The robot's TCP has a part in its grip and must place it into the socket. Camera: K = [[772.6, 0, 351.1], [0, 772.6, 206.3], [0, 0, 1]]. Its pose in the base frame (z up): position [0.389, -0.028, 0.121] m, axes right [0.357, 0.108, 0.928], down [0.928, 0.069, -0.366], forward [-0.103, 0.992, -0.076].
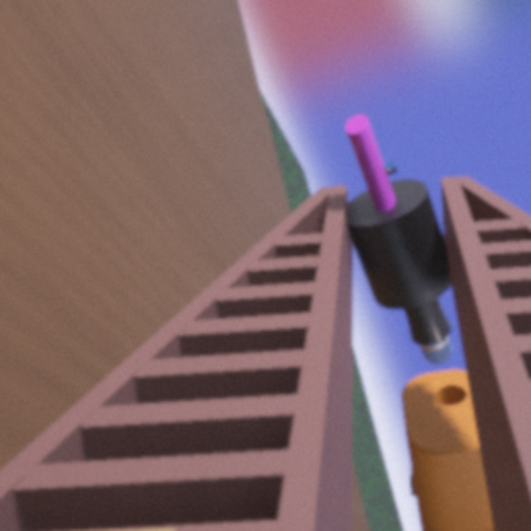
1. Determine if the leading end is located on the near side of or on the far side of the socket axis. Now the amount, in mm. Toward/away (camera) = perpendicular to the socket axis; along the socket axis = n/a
0.8 mm to the far side
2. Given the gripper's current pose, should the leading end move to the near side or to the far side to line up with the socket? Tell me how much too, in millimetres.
0.8 mm to the near side
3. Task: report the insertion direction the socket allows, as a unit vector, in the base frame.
[0.84, 0.50, -0.22]
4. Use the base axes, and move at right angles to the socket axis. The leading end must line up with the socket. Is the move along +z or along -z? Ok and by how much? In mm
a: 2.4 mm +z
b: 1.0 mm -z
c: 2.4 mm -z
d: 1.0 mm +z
d
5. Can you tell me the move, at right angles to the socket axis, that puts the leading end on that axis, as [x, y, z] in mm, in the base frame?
[0.6, -0.7, 1.0]
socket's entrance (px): [451, 395]
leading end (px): [440, 357]
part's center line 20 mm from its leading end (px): [406, 264]
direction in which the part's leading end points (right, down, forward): [0.32, 0.85, 0.41]
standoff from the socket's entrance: 8.0 mm
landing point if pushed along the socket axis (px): [444, 392]
